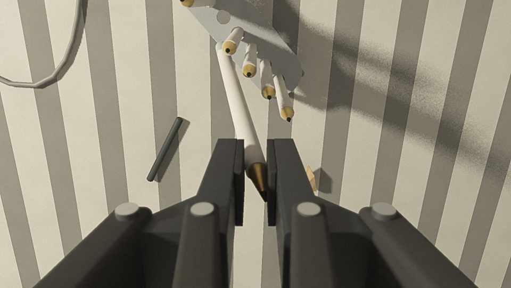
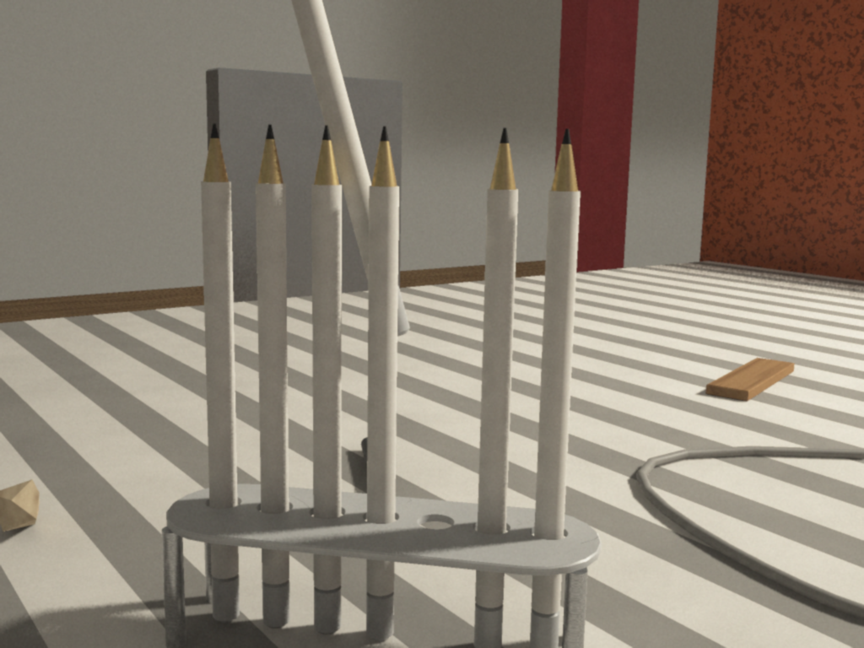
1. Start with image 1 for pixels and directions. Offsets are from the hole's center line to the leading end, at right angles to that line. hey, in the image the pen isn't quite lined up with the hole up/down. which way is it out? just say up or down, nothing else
down
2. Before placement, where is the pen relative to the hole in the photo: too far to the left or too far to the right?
It's too far to the right.
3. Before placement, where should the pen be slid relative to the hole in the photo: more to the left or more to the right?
It should be slid more to the left.
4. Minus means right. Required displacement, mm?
2.3 mm
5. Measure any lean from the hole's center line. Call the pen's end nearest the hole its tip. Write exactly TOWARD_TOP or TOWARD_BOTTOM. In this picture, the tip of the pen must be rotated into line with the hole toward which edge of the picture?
TOWARD_BOTTOM
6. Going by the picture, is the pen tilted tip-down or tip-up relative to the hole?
tip-up
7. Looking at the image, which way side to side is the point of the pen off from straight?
Left
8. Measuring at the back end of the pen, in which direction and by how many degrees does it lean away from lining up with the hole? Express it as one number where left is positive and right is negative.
-10°
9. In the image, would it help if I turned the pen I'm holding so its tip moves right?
Yes
